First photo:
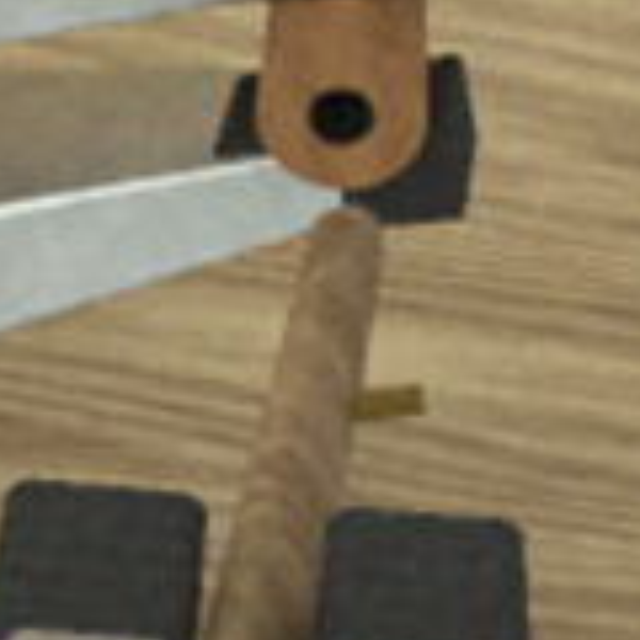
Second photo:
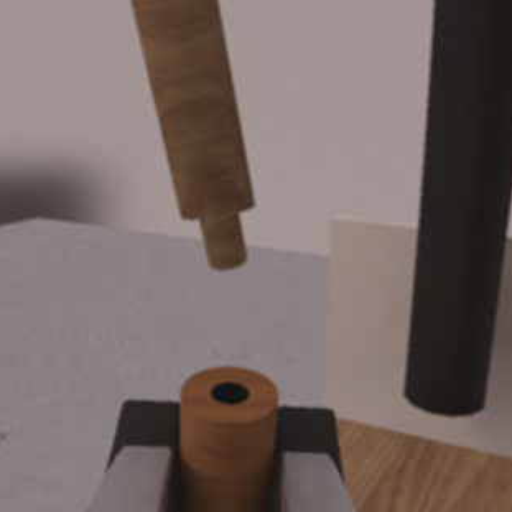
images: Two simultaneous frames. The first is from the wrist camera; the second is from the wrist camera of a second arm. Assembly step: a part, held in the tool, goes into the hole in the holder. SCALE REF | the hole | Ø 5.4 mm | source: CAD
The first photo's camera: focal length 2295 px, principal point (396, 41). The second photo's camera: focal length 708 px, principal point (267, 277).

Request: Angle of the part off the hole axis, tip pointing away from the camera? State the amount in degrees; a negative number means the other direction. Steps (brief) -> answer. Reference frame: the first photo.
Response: If it were straight, the part would be seen about 34° from end-on
It's seen about 21° from end-on
Its rear end leans 34 - 21 = 13° towards the camera, so its tip points away from the camera
Answer: 13
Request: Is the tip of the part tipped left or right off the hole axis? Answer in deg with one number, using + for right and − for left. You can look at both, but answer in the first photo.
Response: 3
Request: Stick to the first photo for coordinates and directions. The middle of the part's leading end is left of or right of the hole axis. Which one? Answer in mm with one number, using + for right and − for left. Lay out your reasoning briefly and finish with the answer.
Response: Tip at (349, 237), hole at (341, 117)
Gap along the axis ≈ 19.1 mm
Pushed straight in, it lands at (357, 103)
Its miss has a component of 14.9 px right
Scale that way ≈ 12.68 px/mm
Offset = 14.9 / 12.68 = 1.2 mm
Answer: 1.2
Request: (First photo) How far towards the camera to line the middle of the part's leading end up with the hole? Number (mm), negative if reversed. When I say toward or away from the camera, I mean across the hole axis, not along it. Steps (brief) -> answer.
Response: The first photo: tip at (349, 237), hole at (341, 117)
The second photo: tip at (228, 262), hole at (230, 393)
Let g be the gap along the axis, d the offset away from the first photo's camera, and s the offset to the right in the first photo
s ≈ 1.2 mm
In the first photo it looks 8.5 mm out along the axis: 0.51 g + 0.86 d - 0.01 s = 8.5
In the second photo it looks 16.5 mm out along the axis: 0.82 g - 0.13 d + 0.55 s = 16.5
Solving: g = 19.1 mm, d = -1.4 mm
Answer: -1.4
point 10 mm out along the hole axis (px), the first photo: (336, 184)
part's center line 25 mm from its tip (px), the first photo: (318, 382)
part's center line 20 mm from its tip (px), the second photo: (196, 107)
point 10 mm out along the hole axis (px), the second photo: (233, 329)
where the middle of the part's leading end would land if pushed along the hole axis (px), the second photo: (222, 386)
